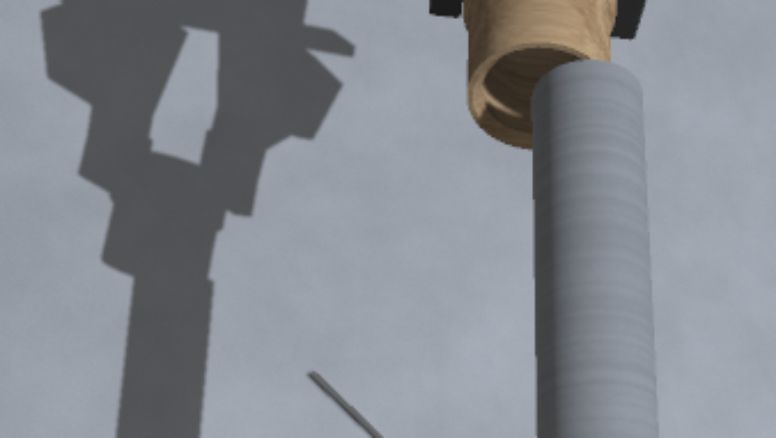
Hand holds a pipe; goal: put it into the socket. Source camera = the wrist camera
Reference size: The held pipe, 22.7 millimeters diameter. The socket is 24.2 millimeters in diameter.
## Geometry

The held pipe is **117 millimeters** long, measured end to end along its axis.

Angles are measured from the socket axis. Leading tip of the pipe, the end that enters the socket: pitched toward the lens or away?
Toward the lens

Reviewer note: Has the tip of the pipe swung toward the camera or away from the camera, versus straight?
The tip has swung 5° toward the camera.

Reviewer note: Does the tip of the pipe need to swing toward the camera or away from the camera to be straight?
The tip needs to swing 5° away from the camera.

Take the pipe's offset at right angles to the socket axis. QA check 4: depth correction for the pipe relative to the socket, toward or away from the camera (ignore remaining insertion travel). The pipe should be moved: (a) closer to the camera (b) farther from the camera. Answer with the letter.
b

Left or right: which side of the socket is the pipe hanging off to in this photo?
right

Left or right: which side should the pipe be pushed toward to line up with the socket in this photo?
left
